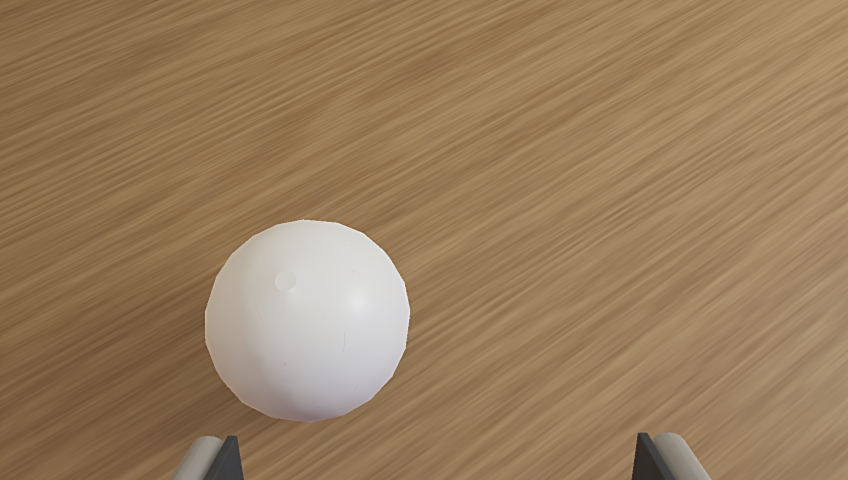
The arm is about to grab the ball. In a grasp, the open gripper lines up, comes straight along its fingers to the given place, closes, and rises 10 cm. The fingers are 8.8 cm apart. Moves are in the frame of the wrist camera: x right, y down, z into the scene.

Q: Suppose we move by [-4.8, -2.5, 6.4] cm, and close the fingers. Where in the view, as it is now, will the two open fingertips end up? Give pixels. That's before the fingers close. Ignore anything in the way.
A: [169, 316] and [419, 313]

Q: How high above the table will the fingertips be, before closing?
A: 4.9 cm

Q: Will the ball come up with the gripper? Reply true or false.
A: true

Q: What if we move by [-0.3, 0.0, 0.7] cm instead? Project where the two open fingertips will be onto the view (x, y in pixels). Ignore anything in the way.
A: [240, 454] and [607, 452]
